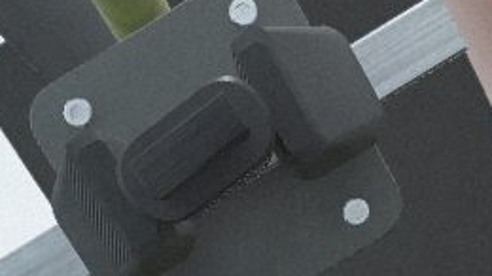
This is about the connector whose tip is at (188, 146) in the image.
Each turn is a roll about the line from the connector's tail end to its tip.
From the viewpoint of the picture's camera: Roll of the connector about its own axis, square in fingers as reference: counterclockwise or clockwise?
counterclockwise
